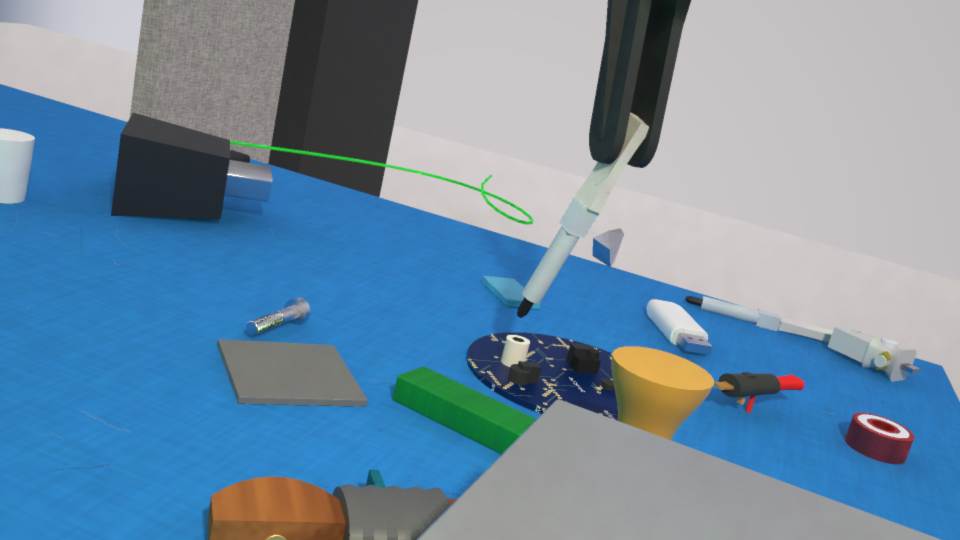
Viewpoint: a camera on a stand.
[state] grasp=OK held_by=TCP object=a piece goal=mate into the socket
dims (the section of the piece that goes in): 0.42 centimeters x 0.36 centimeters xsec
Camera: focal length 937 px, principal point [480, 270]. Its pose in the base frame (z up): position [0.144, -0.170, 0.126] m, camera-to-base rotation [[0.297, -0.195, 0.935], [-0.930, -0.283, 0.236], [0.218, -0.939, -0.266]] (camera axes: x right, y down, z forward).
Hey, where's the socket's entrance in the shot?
[518, 339]

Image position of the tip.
[519, 316]

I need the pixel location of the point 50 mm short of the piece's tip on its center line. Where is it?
[588, 202]

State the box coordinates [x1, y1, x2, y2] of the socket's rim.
[512, 337, 524, 342]

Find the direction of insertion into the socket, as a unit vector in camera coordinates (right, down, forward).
[-0.22, 0.94, 0.27]

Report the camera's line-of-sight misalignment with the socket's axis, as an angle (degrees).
71.0°

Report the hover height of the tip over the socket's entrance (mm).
9 mm

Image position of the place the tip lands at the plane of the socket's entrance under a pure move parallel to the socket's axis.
[514, 338]

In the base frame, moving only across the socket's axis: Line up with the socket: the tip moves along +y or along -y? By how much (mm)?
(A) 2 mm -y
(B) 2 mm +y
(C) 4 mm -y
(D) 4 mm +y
A

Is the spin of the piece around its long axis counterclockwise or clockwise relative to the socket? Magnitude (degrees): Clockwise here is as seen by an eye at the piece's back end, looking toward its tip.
Unclear from this view: probably between 16.0° clockwise and 25.0° counterclockwise. I'd look again from closer, or from another side.

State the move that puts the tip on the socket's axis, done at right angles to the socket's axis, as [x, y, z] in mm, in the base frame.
[0.3, -1.7, 0.0]

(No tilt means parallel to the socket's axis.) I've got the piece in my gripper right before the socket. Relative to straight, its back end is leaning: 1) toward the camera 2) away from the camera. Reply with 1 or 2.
1

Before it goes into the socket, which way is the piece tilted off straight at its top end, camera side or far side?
Camera side

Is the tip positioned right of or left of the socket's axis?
left

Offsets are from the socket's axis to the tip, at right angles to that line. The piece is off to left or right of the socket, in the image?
Left

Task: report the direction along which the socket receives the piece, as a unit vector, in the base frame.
[0.00, 0.00, -1.00]

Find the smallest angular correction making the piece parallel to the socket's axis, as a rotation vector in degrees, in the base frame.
[-17, 1, 0]
